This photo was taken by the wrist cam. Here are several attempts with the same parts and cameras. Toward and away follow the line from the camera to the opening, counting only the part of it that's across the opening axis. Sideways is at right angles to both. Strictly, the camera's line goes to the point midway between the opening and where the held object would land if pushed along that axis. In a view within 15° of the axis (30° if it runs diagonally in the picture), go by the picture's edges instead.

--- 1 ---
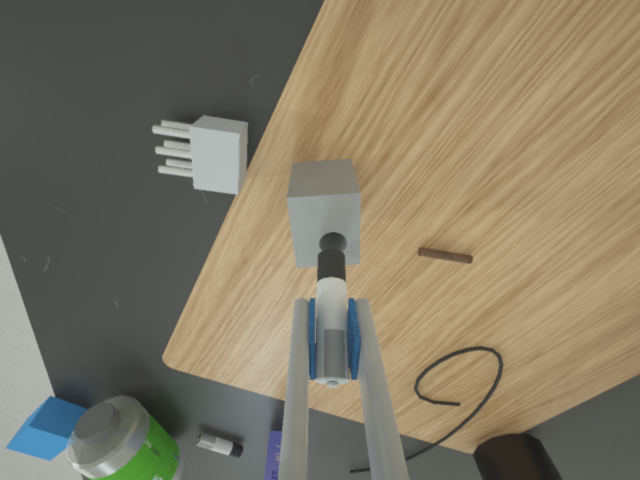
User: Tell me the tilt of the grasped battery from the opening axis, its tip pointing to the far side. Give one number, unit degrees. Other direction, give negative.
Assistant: -22

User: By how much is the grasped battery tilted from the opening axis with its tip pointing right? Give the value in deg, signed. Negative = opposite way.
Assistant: 3

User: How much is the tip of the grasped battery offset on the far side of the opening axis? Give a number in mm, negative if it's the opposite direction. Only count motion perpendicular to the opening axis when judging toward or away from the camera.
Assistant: 1.7

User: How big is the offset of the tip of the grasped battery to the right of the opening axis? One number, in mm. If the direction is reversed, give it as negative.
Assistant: -1.0

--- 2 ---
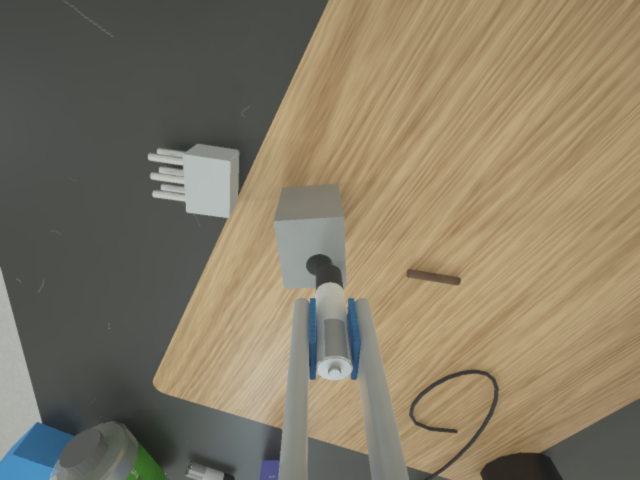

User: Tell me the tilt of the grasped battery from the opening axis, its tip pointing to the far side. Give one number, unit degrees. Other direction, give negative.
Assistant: 0

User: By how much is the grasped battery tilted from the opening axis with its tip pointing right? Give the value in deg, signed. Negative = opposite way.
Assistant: 0

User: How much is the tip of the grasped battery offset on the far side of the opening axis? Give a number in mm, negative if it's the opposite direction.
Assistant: 3.5

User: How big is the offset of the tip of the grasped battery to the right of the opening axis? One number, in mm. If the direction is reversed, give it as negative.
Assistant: 3.6

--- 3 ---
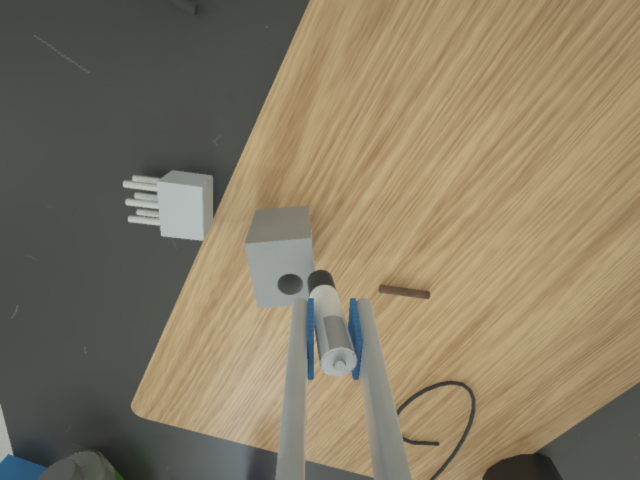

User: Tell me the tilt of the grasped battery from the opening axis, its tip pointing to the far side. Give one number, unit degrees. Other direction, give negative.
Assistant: 4

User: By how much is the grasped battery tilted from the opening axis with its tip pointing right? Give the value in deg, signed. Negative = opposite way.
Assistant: -4

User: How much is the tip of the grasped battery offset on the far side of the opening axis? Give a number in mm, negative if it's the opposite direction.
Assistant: -3.8

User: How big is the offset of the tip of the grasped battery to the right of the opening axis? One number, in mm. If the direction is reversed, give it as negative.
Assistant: 12.3

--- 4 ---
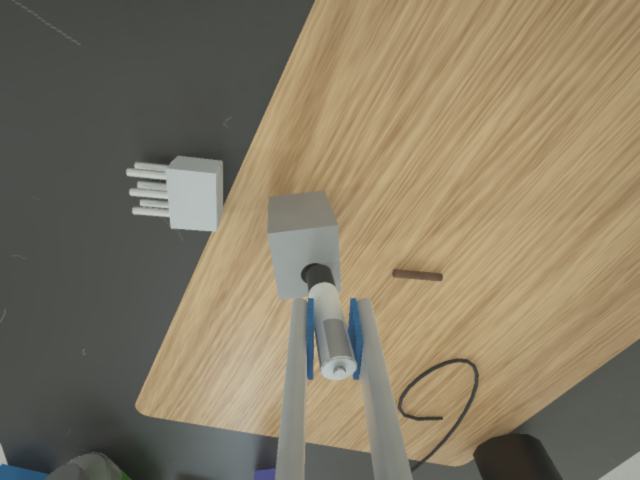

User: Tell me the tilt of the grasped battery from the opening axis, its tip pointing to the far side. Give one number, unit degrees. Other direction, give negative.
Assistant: 0

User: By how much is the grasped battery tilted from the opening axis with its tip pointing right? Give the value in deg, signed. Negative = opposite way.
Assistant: 0

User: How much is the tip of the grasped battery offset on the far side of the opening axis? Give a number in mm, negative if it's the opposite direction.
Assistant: 0.4

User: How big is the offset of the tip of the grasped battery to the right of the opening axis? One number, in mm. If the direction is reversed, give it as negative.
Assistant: 1.9

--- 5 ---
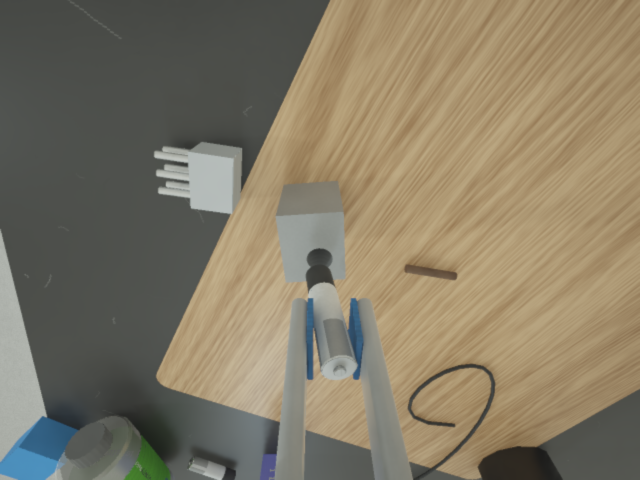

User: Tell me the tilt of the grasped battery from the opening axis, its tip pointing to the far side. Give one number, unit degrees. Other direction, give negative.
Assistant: 0

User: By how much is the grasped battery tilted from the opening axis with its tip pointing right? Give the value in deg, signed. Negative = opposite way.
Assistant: -7

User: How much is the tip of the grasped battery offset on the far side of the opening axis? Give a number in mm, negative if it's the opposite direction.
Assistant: 2.9

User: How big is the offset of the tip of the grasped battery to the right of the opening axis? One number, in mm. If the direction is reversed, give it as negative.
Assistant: -0.6

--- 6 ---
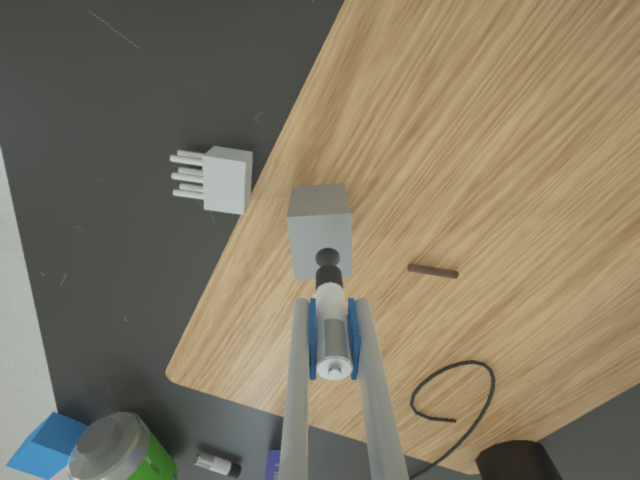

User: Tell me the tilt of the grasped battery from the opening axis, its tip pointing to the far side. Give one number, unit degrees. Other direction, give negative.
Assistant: 0

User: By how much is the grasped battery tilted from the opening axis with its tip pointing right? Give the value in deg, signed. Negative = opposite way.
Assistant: 0

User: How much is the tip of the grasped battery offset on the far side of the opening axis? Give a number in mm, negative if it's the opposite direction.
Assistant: 0.0

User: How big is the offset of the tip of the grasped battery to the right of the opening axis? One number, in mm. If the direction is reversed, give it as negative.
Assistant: 0.0

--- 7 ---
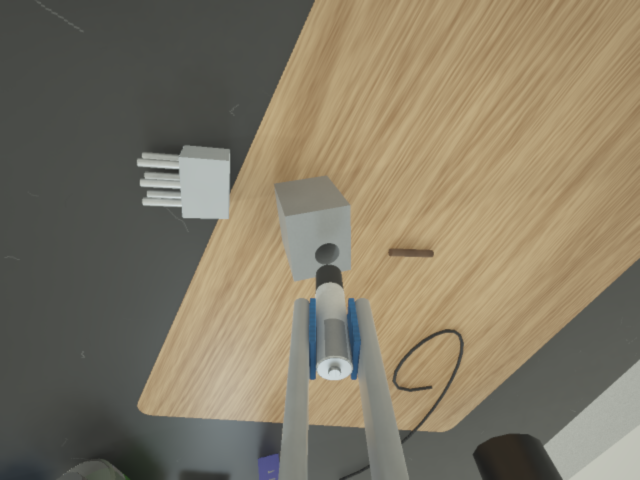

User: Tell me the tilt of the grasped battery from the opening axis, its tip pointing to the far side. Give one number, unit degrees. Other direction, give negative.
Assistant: 6

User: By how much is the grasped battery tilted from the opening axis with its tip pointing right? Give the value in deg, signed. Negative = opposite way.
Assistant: 12

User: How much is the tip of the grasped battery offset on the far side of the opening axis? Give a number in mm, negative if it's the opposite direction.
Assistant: 2.4

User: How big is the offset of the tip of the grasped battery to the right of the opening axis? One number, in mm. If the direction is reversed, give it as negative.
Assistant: -3.1

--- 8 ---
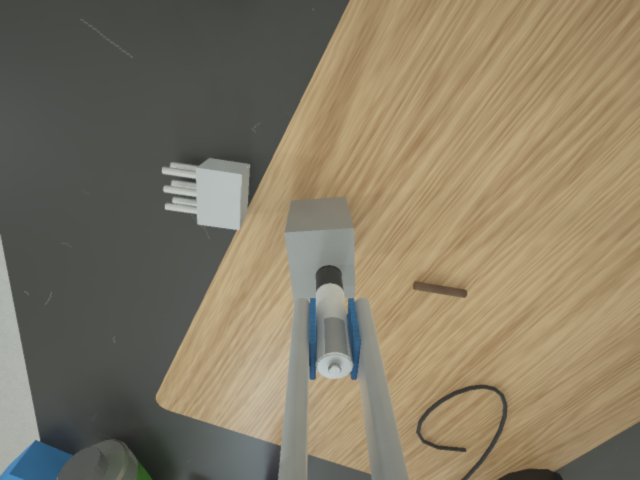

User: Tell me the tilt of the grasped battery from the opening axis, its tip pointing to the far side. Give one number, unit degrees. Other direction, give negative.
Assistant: 0

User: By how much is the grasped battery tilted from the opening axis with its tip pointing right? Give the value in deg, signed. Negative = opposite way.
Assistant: 0

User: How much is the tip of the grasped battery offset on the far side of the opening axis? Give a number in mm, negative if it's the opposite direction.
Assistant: 0.0

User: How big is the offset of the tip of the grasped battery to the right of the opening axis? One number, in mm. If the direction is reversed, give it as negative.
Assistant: 0.0
